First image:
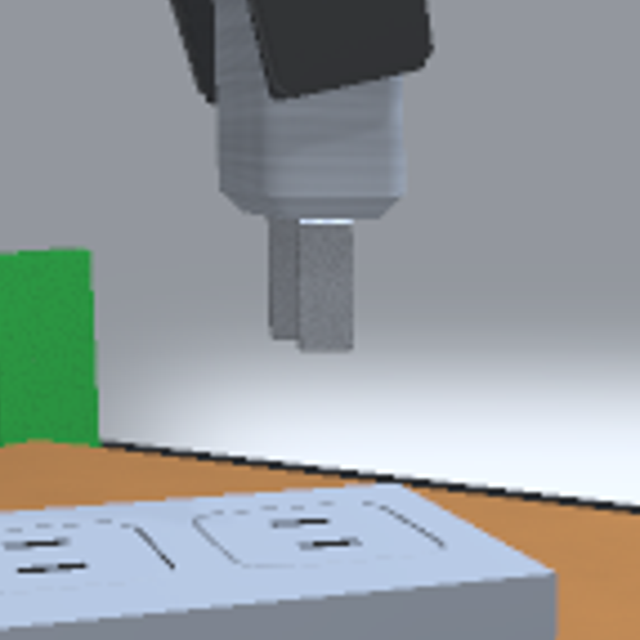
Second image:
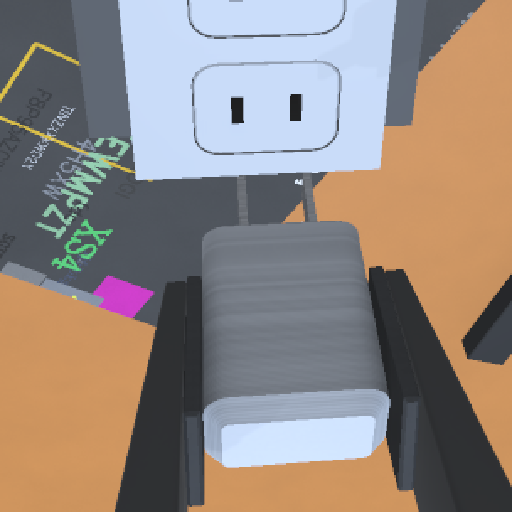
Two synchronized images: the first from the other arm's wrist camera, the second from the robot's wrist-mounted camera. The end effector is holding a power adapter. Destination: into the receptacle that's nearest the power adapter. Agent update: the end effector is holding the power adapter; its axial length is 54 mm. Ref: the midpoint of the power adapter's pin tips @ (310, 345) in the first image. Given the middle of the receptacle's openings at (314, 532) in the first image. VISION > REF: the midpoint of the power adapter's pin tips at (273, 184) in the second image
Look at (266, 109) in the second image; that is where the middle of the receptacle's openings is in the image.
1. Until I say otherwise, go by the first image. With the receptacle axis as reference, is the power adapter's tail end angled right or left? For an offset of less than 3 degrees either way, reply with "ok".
ok
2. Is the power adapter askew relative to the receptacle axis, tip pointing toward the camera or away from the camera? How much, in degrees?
0 degrees
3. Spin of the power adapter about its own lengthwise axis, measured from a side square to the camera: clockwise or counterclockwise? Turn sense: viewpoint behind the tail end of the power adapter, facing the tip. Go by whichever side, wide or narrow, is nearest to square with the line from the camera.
Counterclockwise
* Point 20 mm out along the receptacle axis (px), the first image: (311, 370)
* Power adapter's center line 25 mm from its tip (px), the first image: (307, 131)
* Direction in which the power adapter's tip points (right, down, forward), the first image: [-0.01, 0.98, 0.20]
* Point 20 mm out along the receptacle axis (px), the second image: (272, 173)
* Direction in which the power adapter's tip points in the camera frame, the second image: [-0.09, -0.56, 0.82]
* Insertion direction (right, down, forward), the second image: [-0.09, -0.56, 0.83]
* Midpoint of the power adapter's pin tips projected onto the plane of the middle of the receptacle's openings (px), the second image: (266, 109)
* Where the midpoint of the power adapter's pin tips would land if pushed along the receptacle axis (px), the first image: (314, 532)
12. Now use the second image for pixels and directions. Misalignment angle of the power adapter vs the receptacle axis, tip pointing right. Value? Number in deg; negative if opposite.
0
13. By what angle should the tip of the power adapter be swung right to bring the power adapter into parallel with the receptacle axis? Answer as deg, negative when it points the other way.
0
